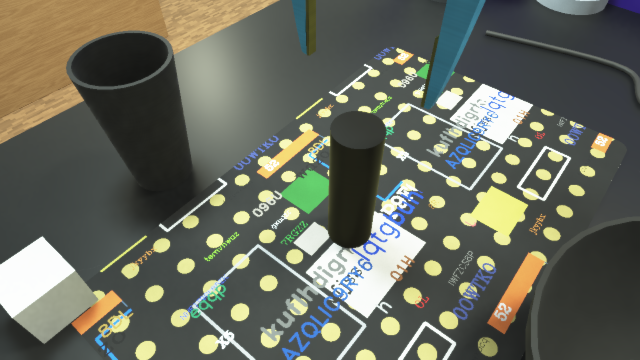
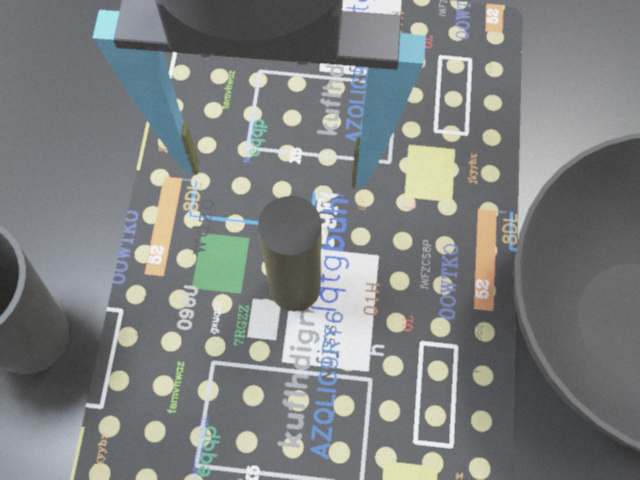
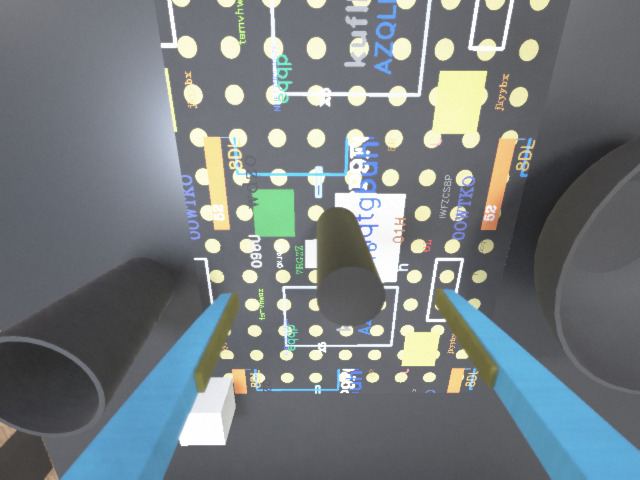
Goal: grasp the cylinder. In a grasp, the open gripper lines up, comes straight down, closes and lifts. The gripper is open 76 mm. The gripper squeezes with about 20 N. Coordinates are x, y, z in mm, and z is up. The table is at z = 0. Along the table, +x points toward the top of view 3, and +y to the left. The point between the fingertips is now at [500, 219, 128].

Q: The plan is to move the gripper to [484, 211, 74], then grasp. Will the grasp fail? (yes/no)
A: no
